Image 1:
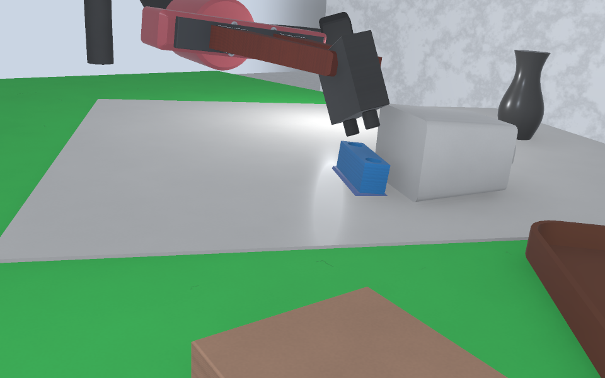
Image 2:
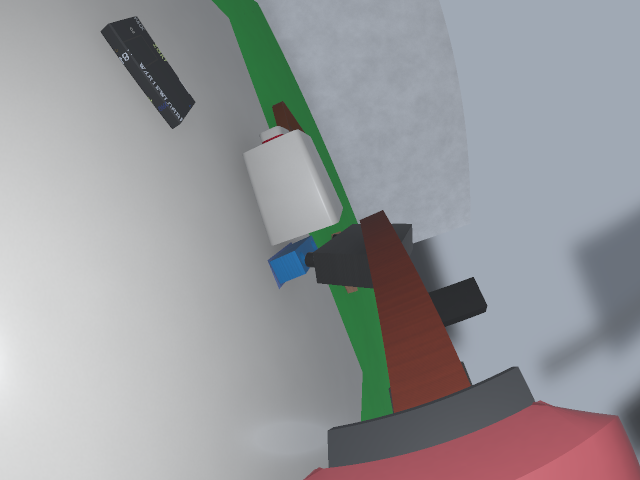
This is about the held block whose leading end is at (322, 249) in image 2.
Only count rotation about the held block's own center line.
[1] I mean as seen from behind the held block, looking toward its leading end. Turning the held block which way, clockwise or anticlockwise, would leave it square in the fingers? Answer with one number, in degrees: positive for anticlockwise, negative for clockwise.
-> 22
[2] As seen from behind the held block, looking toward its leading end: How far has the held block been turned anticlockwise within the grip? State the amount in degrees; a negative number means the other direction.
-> -22
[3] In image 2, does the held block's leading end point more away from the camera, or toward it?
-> away
